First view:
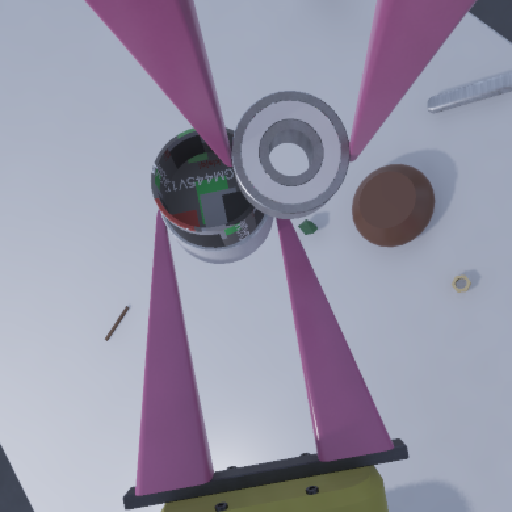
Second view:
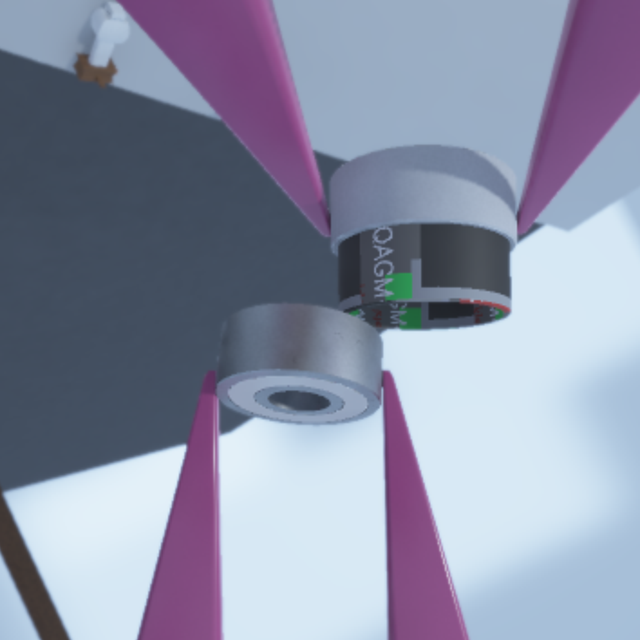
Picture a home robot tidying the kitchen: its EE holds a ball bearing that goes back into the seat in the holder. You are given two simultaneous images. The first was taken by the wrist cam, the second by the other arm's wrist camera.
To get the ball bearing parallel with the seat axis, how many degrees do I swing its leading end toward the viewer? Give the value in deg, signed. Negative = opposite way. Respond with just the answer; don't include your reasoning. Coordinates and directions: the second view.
17

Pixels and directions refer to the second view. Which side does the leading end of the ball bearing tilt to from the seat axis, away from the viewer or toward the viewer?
Away
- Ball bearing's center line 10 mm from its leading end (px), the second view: (301, 381)

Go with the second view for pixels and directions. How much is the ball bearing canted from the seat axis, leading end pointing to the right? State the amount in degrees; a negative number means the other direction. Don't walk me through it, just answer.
4
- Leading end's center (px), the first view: (288, 164)
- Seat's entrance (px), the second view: (425, 317)
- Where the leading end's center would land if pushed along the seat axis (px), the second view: (303, 317)
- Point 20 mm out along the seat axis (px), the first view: (195, 146)
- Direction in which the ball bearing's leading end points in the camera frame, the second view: [0.02, -0.96, 0.29]
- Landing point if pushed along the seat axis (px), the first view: (288, 172)
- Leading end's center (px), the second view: (304, 341)
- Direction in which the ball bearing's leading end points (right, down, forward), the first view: [-0.06, -0.12, 0.99]
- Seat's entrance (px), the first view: (207, 177)
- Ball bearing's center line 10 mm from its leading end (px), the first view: (290, 156)

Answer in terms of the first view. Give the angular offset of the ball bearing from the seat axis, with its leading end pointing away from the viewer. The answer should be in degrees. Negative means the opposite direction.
17

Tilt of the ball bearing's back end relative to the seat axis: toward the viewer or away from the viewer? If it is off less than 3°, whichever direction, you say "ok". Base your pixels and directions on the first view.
Toward
